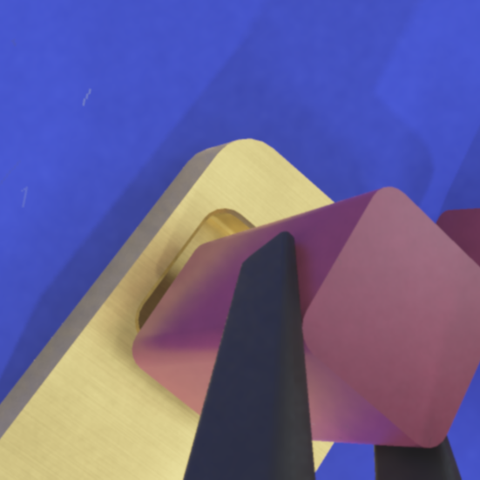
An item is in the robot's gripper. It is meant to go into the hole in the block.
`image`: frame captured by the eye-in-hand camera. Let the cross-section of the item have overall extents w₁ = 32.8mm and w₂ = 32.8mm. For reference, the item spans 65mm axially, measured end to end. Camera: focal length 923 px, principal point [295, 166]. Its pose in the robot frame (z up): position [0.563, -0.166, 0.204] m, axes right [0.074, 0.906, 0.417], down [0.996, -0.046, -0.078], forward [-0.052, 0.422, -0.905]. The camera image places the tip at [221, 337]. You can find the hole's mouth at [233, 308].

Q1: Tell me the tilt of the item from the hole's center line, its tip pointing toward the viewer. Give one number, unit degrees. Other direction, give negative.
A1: 6
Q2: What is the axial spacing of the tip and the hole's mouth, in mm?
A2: 7 mm
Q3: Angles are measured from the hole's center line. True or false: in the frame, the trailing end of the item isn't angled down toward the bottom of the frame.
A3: True
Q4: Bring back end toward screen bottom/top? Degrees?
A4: Toward screen bottom, 10°
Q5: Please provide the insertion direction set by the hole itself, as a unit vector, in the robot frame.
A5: [0.00, 0.00, -1.00]
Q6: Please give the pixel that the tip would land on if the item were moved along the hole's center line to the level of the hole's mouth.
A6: [210, 334]
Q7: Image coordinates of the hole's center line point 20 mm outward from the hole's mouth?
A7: [266, 313]
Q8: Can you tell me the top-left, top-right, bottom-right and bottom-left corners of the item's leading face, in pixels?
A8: [206, 233], [307, 322], [236, 444], [123, 354]
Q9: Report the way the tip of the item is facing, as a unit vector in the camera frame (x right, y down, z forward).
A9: [-0.54, 0.21, 0.82]
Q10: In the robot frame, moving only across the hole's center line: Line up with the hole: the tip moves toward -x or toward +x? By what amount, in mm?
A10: -x, 5 mm
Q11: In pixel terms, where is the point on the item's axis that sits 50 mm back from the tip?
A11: [355, 321]
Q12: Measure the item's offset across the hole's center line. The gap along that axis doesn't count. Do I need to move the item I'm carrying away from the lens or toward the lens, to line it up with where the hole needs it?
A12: I need to move it away from the lens.
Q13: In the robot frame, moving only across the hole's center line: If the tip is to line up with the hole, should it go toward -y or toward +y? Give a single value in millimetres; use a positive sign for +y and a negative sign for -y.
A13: 6
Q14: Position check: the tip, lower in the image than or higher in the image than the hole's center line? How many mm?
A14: Lower, 7 mm
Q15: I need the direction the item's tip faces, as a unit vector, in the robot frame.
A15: [0.13, -0.15, -0.98]
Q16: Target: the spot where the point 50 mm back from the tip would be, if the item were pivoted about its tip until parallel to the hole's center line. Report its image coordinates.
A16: [321, 363]
